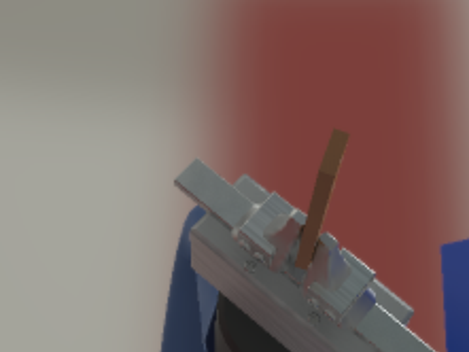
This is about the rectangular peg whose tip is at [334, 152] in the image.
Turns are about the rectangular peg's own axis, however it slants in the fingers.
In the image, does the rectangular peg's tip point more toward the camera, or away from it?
toward
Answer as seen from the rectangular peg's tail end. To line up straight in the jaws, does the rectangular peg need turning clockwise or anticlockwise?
anticlockwise
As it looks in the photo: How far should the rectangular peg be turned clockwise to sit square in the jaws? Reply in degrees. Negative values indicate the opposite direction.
21
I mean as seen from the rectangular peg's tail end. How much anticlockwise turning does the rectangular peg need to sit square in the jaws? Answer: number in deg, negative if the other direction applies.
21
